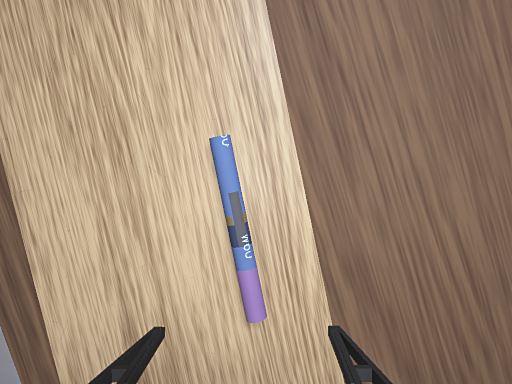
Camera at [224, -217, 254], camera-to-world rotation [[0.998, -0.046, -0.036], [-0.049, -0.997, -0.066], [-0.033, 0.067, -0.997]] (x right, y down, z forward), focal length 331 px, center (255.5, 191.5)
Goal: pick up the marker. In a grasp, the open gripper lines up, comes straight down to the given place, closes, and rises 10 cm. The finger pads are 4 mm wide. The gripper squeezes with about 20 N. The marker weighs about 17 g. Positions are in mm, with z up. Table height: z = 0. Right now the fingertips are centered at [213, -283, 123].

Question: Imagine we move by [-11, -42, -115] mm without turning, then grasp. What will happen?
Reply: It's held firmly, and lifts cleanly.

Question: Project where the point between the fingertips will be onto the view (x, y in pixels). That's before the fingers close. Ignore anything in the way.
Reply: [243, 311]

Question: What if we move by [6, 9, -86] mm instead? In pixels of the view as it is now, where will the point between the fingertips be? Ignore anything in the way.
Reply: [262, 255]

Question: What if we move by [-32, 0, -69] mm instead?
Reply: [201, 278]

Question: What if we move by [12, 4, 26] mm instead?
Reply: [277, 356]

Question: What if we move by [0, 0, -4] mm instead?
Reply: [246, 326]
